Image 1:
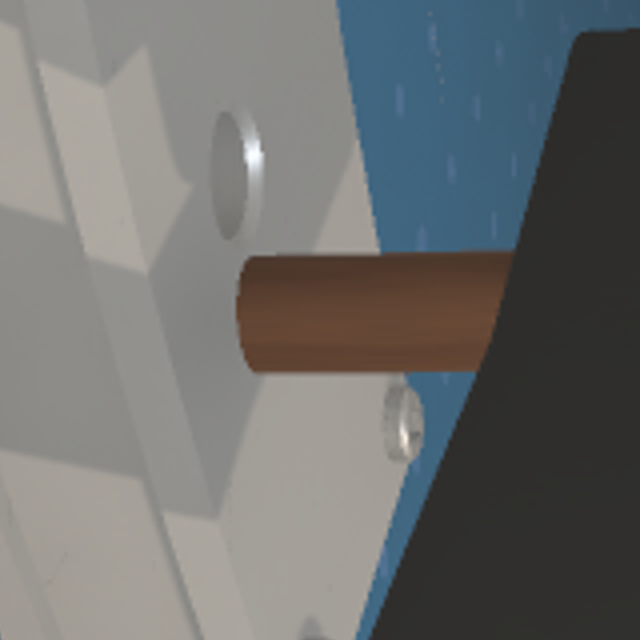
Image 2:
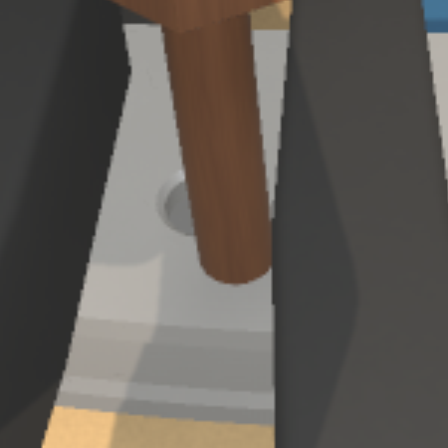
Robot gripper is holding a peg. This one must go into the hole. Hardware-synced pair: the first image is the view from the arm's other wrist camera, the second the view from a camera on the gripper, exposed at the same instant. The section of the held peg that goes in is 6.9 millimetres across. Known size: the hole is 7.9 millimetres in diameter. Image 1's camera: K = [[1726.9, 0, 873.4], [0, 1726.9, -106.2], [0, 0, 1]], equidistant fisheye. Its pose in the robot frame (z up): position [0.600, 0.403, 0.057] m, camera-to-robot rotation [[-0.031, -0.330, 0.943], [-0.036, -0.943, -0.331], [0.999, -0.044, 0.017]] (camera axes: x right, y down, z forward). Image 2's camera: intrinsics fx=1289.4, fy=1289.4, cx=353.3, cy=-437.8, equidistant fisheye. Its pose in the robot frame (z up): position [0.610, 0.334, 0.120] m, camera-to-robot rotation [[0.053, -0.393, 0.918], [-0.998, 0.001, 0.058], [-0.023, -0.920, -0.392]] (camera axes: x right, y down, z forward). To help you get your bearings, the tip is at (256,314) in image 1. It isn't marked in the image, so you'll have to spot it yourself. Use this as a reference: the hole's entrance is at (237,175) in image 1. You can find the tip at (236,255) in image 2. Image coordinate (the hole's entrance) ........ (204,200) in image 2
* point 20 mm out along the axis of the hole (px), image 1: (553,169)
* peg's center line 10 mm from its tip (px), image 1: (421,312)
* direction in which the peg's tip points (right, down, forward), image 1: [-1.00, 0.05, -0.04]
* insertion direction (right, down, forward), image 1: [-1.00, 0.04, -0.02]
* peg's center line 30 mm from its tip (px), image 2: (205,20)
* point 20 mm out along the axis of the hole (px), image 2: (182,61)
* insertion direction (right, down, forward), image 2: [0.02, 0.92, 0.39]
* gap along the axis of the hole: 2.9 mm
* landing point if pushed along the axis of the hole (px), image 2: (239,273)
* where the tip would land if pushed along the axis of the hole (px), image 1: (209,314)

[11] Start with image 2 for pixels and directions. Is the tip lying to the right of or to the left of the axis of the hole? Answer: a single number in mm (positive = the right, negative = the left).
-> 2.2

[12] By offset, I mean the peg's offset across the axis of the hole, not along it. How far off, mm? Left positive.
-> -2.2 mm

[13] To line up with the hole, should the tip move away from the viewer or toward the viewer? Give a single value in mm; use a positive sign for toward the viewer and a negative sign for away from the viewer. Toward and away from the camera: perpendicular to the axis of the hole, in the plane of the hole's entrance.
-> -9.6

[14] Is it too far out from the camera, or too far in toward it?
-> Too far in toward the camera, 9.6 mm.

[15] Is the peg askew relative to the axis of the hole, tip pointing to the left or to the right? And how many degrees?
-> 0°
